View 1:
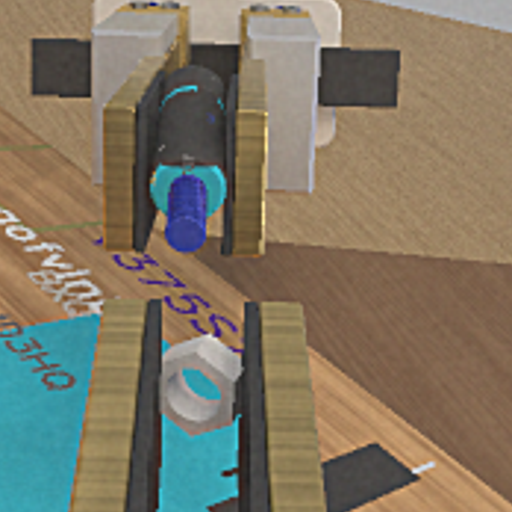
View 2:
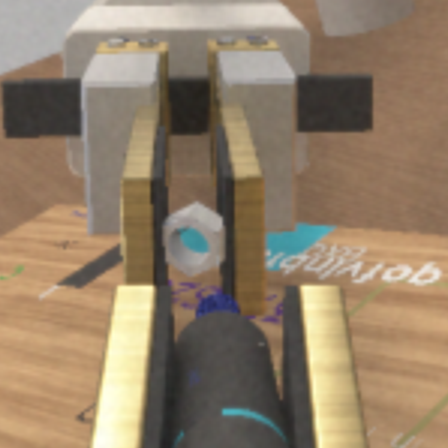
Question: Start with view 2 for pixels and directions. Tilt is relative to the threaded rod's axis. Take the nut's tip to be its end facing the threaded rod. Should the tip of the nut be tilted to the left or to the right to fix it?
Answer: The tip should be tilted to the right.
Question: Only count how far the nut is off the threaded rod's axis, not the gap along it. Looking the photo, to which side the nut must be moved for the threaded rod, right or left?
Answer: Right
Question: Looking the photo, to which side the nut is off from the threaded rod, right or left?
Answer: Left
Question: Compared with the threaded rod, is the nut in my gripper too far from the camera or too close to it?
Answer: It's too far from the camera.
